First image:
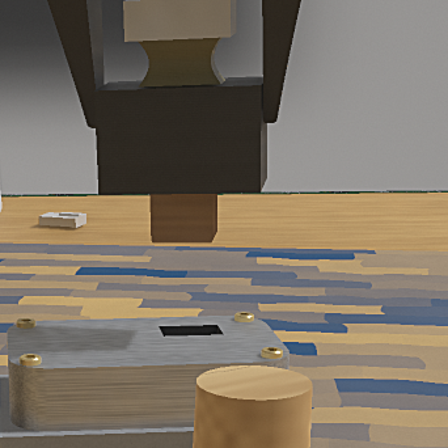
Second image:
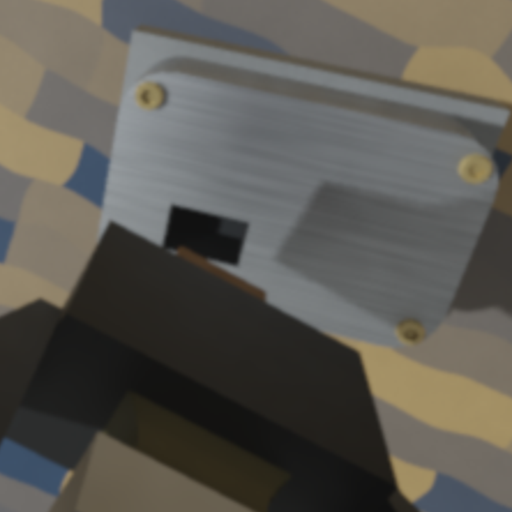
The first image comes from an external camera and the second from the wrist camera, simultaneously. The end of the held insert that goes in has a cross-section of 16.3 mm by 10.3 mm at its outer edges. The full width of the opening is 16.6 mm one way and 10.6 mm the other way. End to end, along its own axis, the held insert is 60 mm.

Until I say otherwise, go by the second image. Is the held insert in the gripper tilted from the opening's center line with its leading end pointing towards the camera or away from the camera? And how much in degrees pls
away, 2 deg

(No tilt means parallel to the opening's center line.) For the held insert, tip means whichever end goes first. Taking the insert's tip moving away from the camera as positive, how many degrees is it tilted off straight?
2°

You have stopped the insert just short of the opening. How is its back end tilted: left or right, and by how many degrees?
Right, 3°

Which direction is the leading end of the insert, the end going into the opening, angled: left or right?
left

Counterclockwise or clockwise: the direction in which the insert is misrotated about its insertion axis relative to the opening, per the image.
clockwise

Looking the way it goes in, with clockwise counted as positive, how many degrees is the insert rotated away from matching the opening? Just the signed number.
+17

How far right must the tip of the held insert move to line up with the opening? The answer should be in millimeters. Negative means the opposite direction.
-3

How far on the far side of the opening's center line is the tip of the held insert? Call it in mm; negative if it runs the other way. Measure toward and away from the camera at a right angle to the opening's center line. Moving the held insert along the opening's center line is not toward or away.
-3

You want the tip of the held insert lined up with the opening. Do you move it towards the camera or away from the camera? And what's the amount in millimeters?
away, 3 mm
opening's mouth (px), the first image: (190, 330)
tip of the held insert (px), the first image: (184, 238)
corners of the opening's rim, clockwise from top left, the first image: (158, 326), (217, 324), (224, 334), (163, 336)
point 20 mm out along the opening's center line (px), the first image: (192, 258)
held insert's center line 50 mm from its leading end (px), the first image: (181, 40)
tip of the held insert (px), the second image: (208, 290)
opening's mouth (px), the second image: (204, 235)
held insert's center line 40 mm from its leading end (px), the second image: (191, 462)
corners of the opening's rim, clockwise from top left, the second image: (170, 203), (249, 222), (238, 267), (161, 247)
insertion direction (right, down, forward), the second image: [0.19, -0.35, 0.92]
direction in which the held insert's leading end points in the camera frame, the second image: [0.14, -0.33, 0.93]
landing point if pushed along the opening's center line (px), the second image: (220, 226)
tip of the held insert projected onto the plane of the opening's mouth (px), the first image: (182, 333)

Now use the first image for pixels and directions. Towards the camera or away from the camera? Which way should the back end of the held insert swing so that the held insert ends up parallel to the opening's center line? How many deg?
away, 2 deg
